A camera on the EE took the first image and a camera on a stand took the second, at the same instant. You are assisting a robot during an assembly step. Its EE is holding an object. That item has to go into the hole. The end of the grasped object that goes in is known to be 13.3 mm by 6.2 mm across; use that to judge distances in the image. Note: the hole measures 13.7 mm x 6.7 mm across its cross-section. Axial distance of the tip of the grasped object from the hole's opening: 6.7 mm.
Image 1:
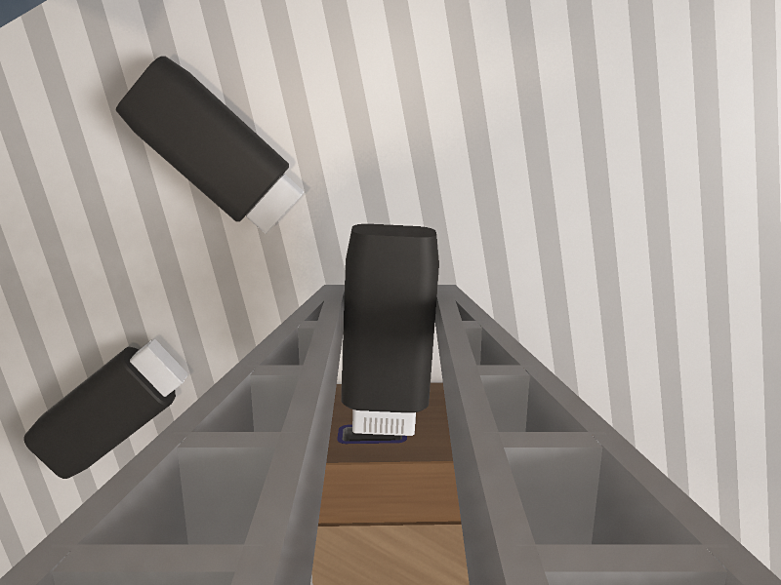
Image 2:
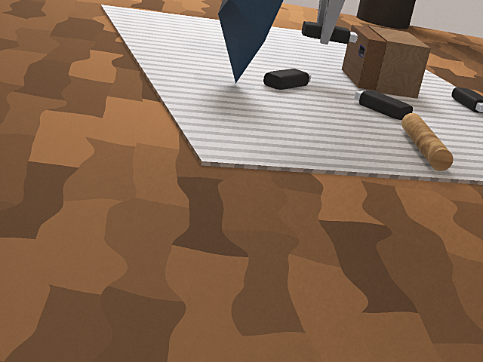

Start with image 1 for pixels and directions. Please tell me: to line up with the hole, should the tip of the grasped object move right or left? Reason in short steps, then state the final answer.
Tip at (383, 428), hole at (372, 433)
Gap along the axis ≈ 6.7 mm
Pushed straight in, it lands at (384, 455)
Its miss has a component of 11.1 px right
Scale that way ≈ 4.43 px/mm
Offset = 11.1 / 4.43 = 2.5 mm
Answer: left
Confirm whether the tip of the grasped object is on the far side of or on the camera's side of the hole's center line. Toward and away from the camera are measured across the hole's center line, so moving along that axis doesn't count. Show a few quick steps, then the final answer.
Image 1: tip at (383, 428), hole at (372, 433)
Image 2: tip at (355, 37), hole at (361, 51)
Let g be the gap along the axis, d the offset away from image 1's camera, and s the offset to the right in image 1
s ≈ 2.5 mm
In image 1 it looks 1.1 mm out along the axis: 0.88 g + 0.48 d = 1.1
In image 2 it looks -10.0 mm across the axis (down is positive): 0.99 d - 0.16 s = -10.0
Solving: g = 6.5 mm, d = -9.7 mm
Answer: camera's side
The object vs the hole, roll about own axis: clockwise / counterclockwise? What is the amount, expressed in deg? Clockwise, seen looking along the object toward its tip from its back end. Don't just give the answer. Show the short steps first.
Across its tip, its midline runs from (352, 426) to (414, 429)
Matched to the hole, that would run from (352, 426) to (414, 429)
So it's rolled about 0°
Answer: 0°
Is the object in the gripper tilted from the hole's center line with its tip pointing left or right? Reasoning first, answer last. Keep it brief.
Tip at (383, 428)
30 mm back along its center line: (390, 296)
If it were straight, that would be at (380, 296)
The difference has a component of 10.1 px right
At about 4.92 px/mm, that's 10.1 / 4.92 = 2.1 mm
Its back end leans asin(2.1 / 30) = 4° that way, so its tip points left
Answer: left
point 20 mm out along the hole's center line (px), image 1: (370, 353)
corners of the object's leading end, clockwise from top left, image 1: (353, 419), (413, 422), (414, 436), (352, 433)
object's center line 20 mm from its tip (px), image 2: (331, 33)
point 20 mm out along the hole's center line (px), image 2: (338, 47)
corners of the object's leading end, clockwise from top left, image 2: (355, 32), (358, 35), (356, 43), (353, 39)
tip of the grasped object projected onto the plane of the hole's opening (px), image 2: (363, 38)
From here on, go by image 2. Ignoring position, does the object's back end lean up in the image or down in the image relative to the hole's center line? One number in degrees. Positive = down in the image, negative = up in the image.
-1
